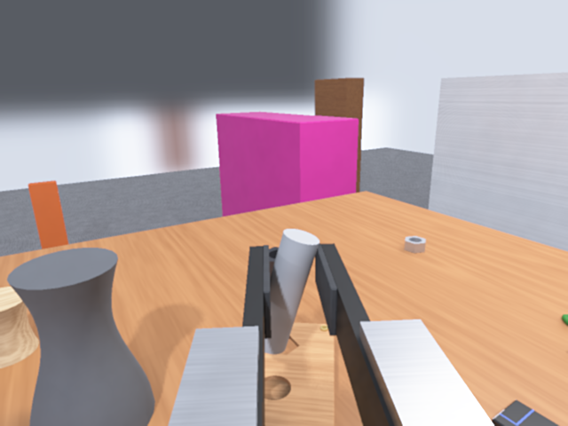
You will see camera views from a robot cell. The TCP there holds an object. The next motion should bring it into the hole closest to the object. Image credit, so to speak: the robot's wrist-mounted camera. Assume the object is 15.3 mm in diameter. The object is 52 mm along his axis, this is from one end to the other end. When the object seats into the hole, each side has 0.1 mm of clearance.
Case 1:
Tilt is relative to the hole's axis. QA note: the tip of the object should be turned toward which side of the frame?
Right
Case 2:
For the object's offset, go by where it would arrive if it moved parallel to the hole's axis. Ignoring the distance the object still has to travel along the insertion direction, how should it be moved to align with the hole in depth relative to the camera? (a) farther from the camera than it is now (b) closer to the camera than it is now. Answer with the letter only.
b
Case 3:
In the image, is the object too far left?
Yes
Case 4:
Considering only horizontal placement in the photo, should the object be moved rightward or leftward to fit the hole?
It should be moved rightward.
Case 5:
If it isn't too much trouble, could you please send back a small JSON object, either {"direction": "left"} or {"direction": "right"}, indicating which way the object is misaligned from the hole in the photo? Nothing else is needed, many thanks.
{"direction": "left"}
